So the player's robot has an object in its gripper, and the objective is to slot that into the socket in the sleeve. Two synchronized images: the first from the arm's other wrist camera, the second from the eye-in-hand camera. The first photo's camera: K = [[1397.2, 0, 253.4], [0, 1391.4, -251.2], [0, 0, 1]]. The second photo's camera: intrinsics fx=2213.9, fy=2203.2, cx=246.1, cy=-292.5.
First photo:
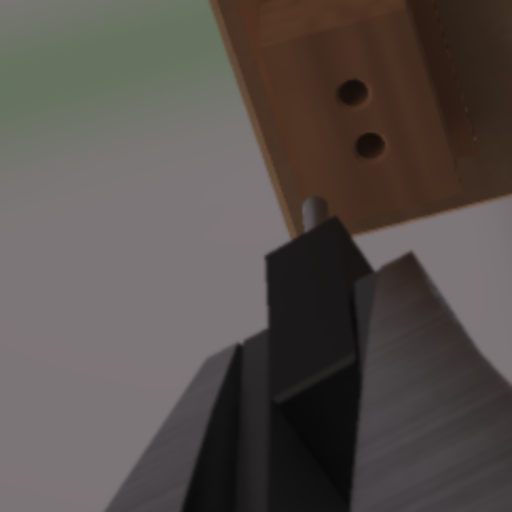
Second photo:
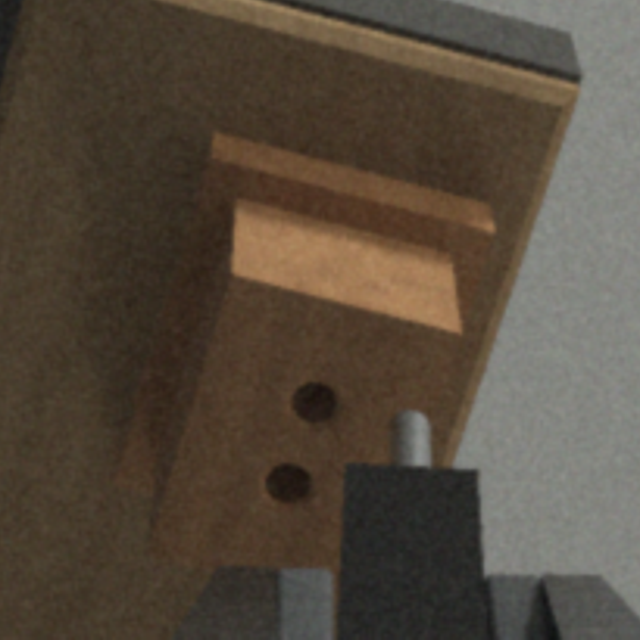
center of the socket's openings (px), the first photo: (362, 121)
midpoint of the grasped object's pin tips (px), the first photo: (332, 231)
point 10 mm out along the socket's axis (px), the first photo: (369, 187)
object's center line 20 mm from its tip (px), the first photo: (355, 403)
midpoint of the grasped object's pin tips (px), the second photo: (407, 473)
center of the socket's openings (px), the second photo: (301, 446)
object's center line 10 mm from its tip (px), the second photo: (407, 600)
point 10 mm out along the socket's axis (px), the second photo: (301, 561)
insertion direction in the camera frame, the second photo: [0.02, -0.24, 0.97]
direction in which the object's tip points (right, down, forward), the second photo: [0.07, -0.24, 0.97]
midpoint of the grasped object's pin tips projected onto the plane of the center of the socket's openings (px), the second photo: (400, 392)
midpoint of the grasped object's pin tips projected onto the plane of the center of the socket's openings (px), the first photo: (329, 180)
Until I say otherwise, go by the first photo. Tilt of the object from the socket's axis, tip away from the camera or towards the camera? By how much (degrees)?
away, 1°
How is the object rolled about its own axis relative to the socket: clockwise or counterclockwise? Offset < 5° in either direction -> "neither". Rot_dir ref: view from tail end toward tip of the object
counterclockwise
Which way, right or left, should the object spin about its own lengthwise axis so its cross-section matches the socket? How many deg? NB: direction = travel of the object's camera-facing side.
right, 15°
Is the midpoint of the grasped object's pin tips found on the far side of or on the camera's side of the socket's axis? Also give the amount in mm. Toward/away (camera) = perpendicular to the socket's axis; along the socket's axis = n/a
far side, 5.3 mm
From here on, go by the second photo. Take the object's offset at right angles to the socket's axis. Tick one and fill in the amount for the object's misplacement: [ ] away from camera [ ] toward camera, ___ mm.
Toward camera, 3.0 mm
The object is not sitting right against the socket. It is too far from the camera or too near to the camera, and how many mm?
Too near to the camera, by 3.0 mm.
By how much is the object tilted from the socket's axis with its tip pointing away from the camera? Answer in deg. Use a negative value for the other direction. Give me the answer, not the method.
0
